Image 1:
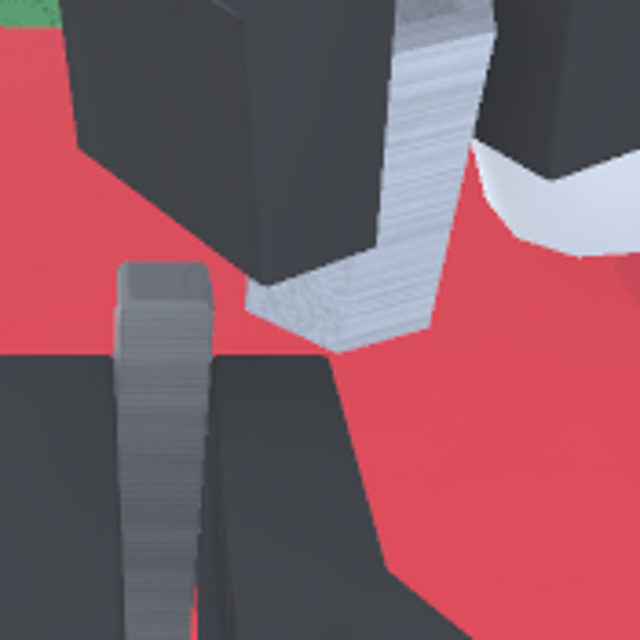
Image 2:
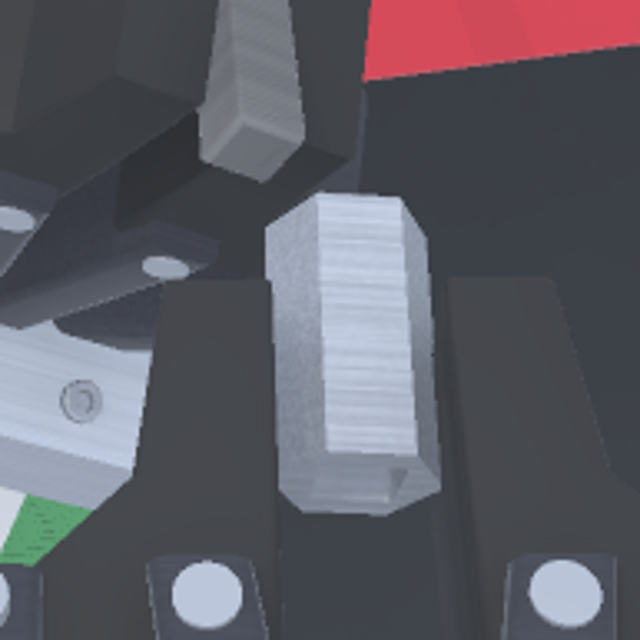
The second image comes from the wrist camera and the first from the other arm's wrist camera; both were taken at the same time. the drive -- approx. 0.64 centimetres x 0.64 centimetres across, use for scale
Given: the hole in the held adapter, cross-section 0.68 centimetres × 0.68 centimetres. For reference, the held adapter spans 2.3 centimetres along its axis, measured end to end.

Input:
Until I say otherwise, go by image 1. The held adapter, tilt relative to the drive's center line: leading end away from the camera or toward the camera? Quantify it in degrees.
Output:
Away, 9°

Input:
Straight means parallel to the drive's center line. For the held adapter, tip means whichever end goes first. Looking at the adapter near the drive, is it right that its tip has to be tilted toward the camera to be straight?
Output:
Yes

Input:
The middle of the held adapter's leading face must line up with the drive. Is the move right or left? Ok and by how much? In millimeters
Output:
Left, 11.3 mm

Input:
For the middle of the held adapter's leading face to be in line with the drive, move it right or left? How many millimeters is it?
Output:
Left, 11.3 mm

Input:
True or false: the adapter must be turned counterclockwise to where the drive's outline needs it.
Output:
False

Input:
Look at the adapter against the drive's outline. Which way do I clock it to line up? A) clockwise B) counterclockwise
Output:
A

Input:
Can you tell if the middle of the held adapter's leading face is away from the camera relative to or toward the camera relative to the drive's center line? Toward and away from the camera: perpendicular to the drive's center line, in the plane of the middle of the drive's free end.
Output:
Toward
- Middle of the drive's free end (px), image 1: x=166, y=280
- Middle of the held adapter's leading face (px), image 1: x=335, y=289
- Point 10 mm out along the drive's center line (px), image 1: x=173, y=147
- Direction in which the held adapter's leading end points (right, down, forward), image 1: [-0.03, 0.76, 0.65]
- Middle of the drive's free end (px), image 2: x=253, y=153
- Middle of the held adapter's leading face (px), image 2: x=345, y=230
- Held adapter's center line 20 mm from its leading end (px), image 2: x=355, y=452
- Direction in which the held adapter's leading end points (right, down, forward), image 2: [0.01, -0.85, 0.52]
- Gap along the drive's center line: 1.4 mm
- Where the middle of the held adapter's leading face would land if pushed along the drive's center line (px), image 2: x=343, y=216
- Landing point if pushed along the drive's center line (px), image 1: x=333, y=307
